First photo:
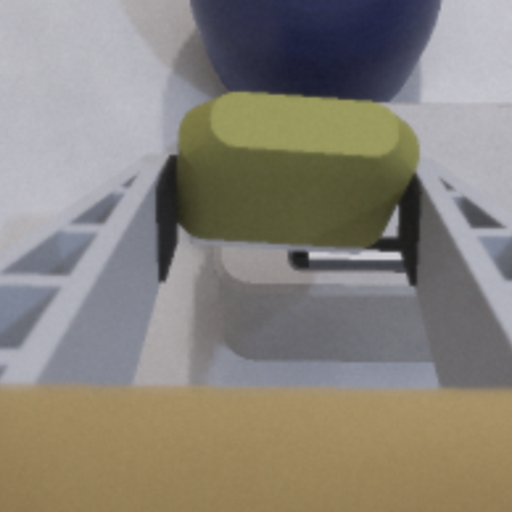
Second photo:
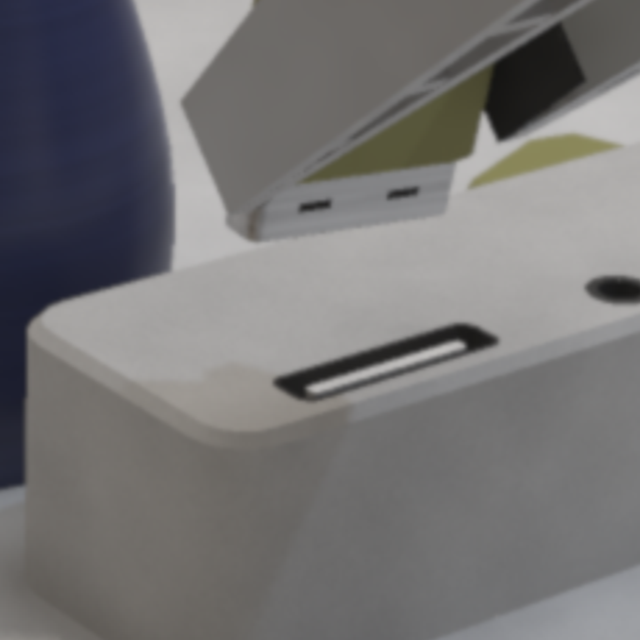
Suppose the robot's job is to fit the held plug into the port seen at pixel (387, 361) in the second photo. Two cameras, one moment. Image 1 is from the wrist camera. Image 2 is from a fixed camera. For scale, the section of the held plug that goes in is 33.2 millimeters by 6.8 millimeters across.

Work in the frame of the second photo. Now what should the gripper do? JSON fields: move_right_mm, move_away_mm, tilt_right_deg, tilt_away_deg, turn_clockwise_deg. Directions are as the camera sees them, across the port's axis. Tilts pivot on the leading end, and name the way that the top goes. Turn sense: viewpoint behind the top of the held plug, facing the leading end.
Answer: {"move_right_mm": 7.6, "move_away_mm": 22.0, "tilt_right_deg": -8, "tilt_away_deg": 0, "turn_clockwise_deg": 0}
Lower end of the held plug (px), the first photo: (276,233)
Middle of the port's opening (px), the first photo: (369,253)
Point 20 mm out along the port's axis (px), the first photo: (377,207)
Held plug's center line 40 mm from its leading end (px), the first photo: (304,129)
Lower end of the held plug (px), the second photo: (336,218)
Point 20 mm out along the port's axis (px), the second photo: (394,226)
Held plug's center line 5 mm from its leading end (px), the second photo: (344,183)
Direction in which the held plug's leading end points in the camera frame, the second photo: [-0.22, 0.90, 0.39]
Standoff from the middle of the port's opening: 30.3 mm
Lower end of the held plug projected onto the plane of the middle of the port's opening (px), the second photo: (327,429)
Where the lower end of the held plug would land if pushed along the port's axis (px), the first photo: (276,302)

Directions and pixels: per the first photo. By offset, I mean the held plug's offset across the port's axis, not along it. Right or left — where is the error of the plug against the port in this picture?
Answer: Left

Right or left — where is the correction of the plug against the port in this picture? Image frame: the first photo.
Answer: Right

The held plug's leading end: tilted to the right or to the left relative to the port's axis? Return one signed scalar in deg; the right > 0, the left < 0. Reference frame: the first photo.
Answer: -7
